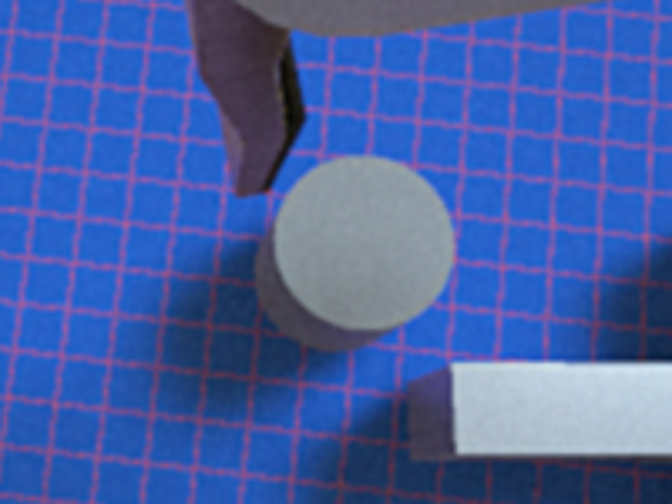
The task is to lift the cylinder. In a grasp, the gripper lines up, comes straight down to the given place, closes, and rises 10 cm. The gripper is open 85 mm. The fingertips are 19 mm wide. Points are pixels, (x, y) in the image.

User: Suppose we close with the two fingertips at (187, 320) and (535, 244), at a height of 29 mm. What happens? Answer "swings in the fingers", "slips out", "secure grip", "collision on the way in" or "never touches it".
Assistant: secure grip
